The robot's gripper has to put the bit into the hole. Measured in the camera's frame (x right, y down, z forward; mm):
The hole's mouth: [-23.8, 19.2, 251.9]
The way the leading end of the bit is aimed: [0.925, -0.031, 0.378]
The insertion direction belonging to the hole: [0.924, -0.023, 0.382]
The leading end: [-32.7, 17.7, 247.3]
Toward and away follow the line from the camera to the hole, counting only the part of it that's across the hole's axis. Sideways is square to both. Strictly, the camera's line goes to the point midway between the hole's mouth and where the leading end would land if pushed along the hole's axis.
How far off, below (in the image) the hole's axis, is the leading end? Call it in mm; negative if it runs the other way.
-1.6

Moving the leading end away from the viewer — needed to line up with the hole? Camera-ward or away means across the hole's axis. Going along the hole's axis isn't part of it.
Yes

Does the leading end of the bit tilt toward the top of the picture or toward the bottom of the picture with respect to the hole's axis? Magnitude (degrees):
0.4 degrees up

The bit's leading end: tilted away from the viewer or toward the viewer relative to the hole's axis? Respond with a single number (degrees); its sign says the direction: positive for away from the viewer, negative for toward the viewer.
-0.3
